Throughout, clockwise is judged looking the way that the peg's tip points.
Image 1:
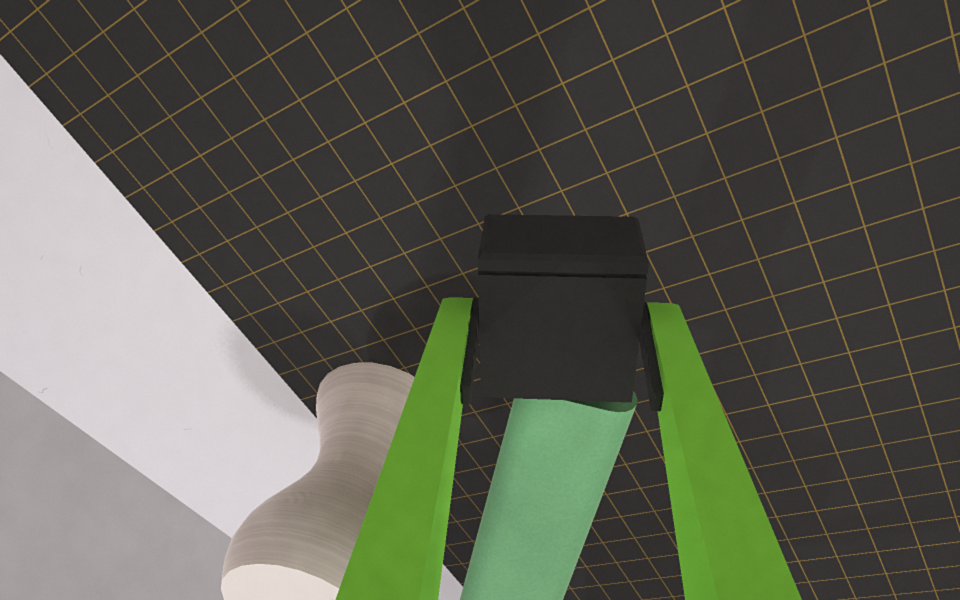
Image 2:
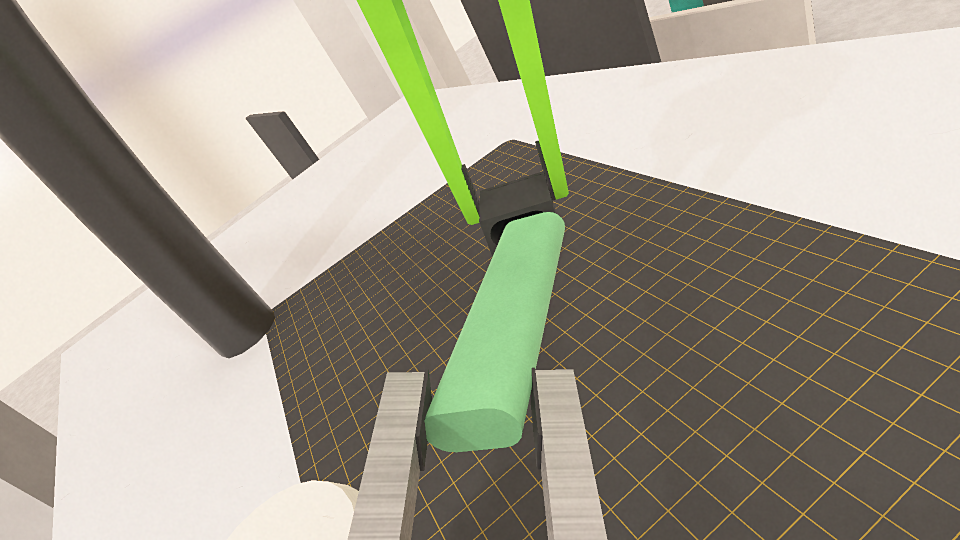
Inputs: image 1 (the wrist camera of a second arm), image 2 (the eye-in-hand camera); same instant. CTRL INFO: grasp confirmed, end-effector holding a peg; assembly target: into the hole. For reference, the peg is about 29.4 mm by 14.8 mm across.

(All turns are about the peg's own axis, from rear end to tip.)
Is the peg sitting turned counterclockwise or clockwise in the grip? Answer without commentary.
counterclockwise

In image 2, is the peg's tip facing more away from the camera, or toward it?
away

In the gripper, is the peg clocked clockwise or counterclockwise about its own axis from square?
counterclockwise
